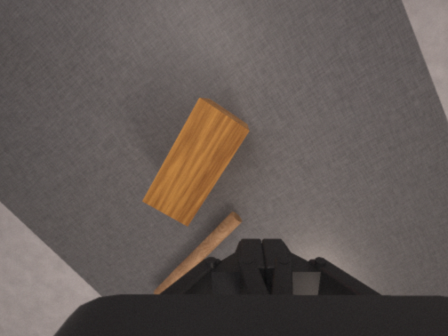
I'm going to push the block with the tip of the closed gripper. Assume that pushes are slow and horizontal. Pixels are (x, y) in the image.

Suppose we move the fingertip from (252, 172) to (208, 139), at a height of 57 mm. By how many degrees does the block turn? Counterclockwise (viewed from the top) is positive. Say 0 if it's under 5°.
43
